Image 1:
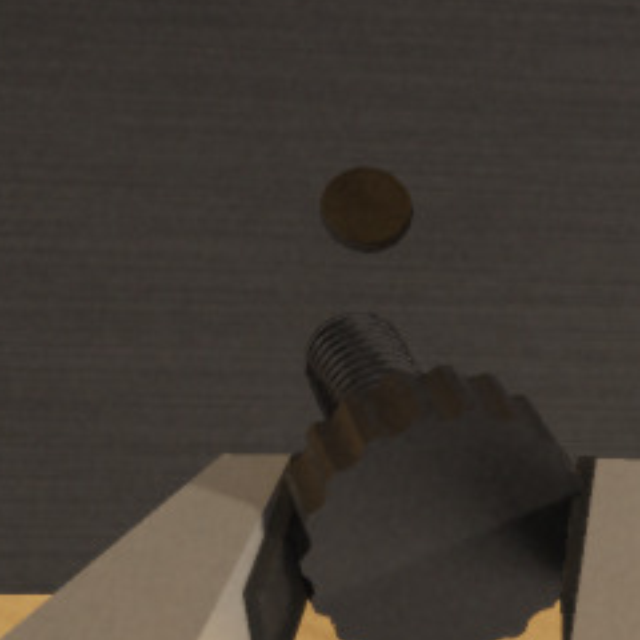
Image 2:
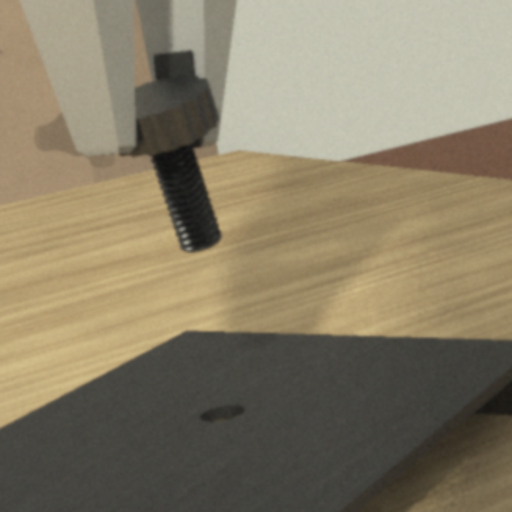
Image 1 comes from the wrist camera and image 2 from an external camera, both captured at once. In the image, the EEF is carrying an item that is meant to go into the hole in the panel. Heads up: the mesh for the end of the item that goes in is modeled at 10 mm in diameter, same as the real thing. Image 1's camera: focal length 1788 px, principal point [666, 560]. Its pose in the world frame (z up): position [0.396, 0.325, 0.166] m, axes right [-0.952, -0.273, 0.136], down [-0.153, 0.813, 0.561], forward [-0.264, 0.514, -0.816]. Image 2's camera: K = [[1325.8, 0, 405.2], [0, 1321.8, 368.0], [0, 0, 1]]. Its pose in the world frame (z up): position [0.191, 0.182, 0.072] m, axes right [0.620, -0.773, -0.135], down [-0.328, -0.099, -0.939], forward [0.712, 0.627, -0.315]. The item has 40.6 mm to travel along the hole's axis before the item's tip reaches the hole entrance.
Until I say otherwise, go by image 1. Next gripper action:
Tilt the item's tail end 13° left, pivoting on its tip. Move the item 1 mm right and 2 mm to the far side. Then guide it straight in.
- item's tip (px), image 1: [353, 356]
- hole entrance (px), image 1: [366, 210]
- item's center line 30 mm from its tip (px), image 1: [434, 515]
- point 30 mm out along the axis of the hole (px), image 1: [366, 329]
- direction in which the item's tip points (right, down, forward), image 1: [-0.36, -0.52, 0.77]
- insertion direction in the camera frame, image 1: [-0.14, -0.56, 0.82]
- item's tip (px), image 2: [201, 242]
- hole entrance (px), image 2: [222, 413]
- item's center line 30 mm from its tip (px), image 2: [160, 117]
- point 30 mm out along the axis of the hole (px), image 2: [198, 289]
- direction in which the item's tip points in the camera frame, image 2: [0.21, 0.84, 0.51]
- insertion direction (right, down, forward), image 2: [0.14, 0.94, 0.32]
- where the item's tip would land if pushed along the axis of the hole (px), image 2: [233, 411]
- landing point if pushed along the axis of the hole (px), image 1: [355, 190]
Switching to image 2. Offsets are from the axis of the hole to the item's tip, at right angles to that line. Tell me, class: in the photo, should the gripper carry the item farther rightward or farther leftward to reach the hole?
It should carry it farther leftward.
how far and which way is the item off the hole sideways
3 mm right
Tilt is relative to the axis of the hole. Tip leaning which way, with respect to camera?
Away from the camera.
